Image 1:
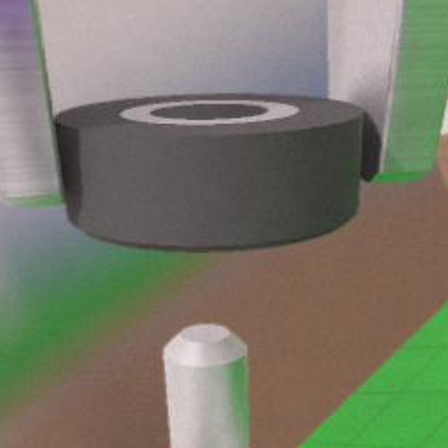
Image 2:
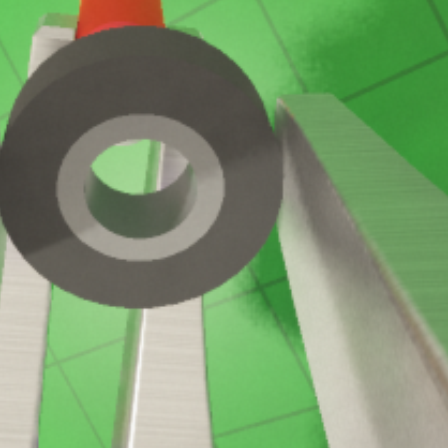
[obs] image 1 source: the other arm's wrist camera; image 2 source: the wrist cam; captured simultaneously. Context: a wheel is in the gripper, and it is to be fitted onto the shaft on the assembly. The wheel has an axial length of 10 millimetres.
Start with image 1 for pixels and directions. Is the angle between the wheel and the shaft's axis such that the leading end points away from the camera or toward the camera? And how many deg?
0°
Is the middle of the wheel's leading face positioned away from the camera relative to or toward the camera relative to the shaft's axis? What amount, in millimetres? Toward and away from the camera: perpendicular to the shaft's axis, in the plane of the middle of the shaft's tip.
Away, 2.3 mm
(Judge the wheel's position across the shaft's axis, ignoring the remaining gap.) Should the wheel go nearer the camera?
Yes
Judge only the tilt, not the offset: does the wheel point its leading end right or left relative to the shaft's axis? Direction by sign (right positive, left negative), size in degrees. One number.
0
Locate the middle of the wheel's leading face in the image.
[214, 213]
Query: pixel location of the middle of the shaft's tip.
[204, 333]
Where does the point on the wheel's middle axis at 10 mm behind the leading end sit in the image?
[209, 113]
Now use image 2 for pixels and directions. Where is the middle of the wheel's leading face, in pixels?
[139, 148]
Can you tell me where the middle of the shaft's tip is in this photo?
[122, 119]
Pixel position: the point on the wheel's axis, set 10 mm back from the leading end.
[140, 189]
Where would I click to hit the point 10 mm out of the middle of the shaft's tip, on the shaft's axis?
[122, 153]
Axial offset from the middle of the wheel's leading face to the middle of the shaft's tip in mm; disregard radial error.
13.0 mm
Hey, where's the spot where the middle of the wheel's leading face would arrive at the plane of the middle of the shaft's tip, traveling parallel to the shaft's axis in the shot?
[137, 104]
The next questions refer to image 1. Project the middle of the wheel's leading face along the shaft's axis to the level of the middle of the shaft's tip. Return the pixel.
[218, 325]
